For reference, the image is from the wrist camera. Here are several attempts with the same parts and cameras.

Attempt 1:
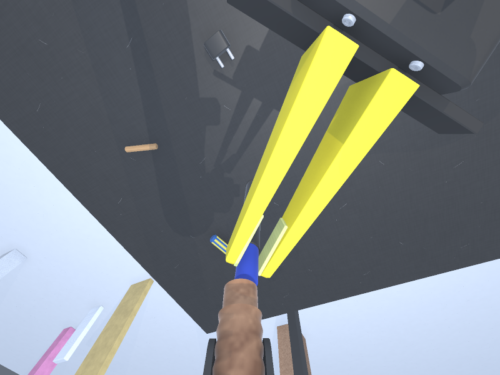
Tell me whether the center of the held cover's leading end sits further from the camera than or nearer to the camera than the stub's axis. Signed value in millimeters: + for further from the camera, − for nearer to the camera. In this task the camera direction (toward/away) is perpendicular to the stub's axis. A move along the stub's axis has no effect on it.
0.9
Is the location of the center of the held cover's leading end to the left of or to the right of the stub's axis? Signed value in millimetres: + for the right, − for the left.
-2.5
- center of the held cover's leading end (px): (240, 288)
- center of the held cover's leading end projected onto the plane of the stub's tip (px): (241, 282)
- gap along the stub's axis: 3.4 mm

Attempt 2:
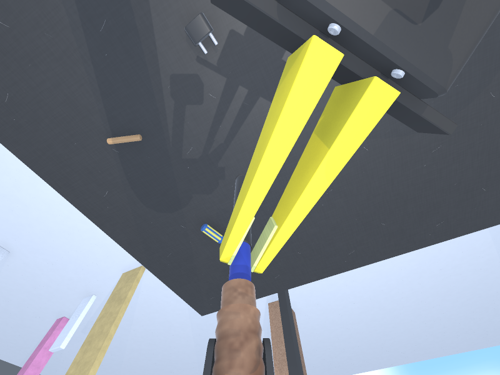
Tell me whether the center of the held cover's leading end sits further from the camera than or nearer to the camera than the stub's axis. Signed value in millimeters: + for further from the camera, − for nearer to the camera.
-4.8
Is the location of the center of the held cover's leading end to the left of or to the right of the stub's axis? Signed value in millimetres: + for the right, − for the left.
-0.7
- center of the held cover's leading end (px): (238, 288)
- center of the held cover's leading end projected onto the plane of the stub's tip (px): (238, 274)
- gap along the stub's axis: 8.5 mm

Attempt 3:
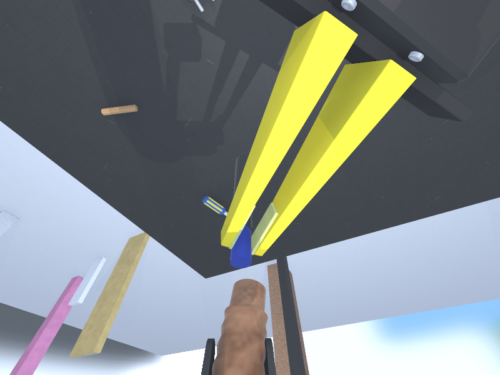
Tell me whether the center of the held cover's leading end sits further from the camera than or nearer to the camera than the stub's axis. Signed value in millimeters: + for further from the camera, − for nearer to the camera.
-3.9
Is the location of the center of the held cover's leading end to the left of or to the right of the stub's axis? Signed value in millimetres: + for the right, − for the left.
4.8
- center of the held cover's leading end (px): (249, 289)
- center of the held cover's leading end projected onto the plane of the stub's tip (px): (249, 259)
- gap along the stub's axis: 16.9 mm
